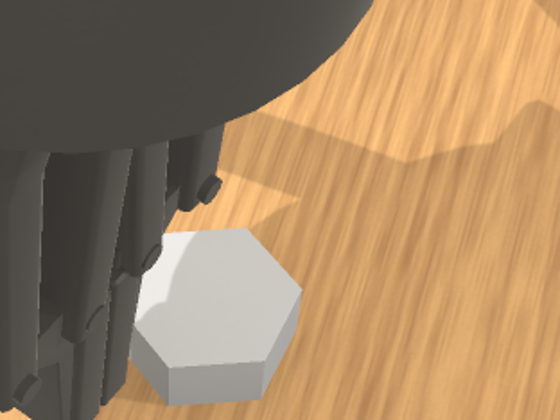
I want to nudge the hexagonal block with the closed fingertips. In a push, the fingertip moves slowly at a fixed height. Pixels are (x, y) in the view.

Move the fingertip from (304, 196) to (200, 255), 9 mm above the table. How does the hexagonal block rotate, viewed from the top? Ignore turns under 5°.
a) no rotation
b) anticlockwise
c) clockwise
b

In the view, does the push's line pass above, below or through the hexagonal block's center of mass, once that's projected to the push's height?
Above it

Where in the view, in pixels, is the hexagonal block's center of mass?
(207, 316)
